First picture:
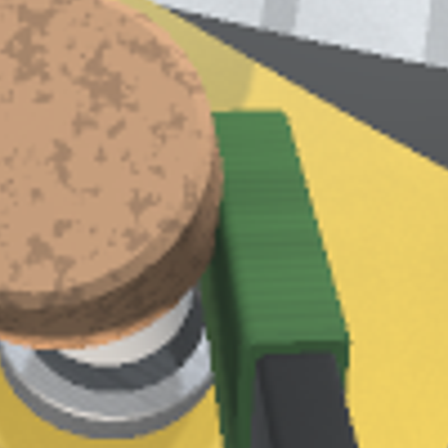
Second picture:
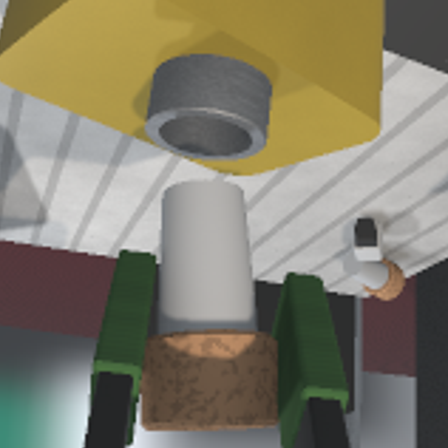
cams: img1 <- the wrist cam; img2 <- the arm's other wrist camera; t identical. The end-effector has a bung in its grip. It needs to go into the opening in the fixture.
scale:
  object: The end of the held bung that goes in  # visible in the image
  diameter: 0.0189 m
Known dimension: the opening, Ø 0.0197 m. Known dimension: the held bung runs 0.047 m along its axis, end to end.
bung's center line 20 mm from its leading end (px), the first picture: (82, 233)
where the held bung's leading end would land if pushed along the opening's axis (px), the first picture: (105, 317)
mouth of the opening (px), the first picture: (114, 305)
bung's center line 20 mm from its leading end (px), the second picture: (206, 290)
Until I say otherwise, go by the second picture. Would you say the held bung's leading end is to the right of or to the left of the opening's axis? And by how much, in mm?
1.0 mm right
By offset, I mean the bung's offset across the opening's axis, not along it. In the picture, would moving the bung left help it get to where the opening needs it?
Yes
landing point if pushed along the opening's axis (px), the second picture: (210, 135)
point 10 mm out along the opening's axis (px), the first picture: (117, 281)
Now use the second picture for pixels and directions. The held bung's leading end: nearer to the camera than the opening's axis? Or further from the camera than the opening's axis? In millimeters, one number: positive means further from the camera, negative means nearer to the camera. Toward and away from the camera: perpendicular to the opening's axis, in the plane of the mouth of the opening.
-1.4
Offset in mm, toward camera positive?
1.4 mm
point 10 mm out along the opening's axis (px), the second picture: (199, 181)
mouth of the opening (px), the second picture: (205, 137)
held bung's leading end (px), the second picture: (203, 193)
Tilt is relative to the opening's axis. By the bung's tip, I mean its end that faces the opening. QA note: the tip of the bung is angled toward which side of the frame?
Left
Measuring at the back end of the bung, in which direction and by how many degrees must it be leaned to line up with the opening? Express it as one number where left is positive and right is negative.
+8°
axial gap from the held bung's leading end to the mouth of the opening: 13.0 mm
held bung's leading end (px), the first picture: (109, 287)
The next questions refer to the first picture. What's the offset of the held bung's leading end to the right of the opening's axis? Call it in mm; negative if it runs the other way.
-0.9
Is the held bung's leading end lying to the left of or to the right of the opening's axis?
left
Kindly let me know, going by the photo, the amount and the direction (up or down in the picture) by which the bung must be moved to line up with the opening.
Up, 1.4 mm
